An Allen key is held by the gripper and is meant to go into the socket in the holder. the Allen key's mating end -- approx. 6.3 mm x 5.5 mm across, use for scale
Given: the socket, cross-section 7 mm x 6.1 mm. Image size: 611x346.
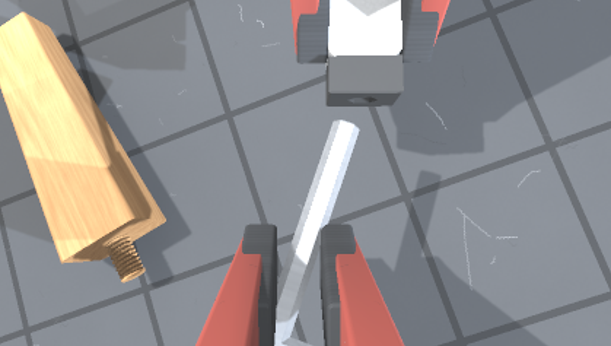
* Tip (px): [347, 123]
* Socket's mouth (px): [362, 100]
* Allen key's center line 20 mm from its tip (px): [319, 206]
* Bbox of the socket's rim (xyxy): [348, 97, 377, 102]
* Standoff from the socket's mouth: 6 mm
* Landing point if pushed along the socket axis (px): [346, 98]
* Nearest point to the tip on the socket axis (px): [363, 125]
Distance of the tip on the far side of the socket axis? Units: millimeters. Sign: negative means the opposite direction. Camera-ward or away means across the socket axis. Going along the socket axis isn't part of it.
-2
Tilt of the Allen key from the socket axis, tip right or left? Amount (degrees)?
19 deg right
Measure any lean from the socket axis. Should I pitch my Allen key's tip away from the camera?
No.
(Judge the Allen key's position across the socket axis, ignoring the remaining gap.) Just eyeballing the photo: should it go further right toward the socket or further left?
It should go further right.
